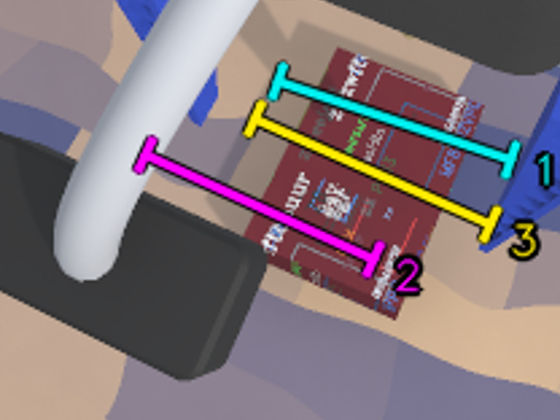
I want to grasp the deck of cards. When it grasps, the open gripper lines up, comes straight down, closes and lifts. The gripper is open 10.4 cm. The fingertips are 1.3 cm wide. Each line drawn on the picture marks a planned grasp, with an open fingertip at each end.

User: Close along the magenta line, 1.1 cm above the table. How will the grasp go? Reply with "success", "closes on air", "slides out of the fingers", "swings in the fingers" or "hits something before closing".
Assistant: hits something before closing
